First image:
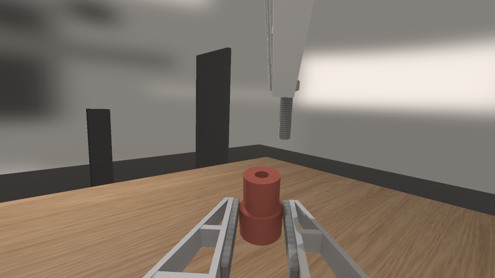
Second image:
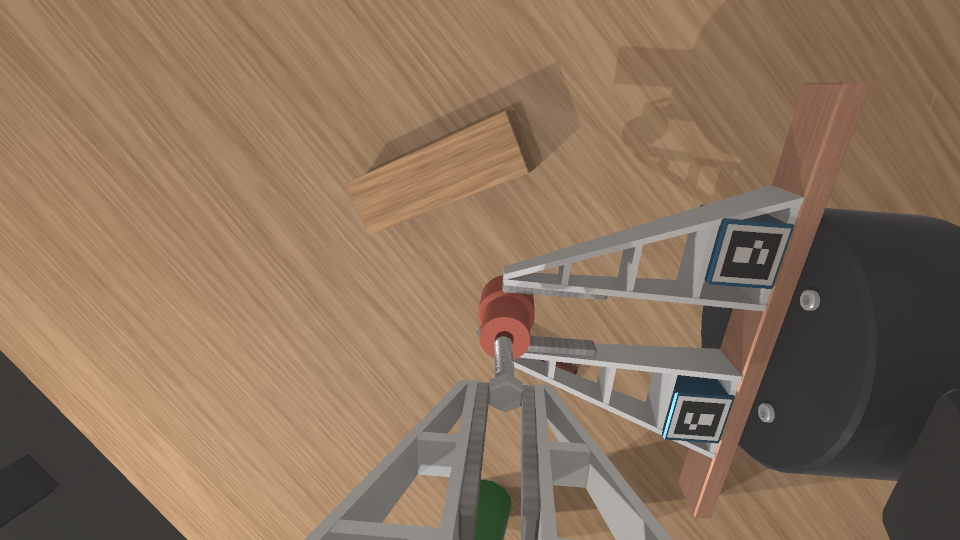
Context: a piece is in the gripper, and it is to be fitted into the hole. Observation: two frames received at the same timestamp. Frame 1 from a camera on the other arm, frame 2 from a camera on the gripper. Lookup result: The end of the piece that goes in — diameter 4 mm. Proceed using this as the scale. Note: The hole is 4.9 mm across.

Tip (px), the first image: [284, 137]
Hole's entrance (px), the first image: [261, 174]
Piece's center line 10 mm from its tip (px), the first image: [286, 108]
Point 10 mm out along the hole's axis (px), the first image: [262, 147]
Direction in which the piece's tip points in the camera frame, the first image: [0.00, 0.92, 0.39]
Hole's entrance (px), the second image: [504, 339]
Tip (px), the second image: [503, 343]
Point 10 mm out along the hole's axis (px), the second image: [503, 361]
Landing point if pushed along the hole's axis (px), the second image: [505, 315]
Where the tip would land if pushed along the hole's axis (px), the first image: [282, 174]
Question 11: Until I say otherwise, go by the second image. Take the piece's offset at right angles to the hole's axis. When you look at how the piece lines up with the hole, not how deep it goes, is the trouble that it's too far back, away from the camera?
No
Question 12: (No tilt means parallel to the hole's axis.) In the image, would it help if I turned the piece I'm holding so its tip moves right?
Yes
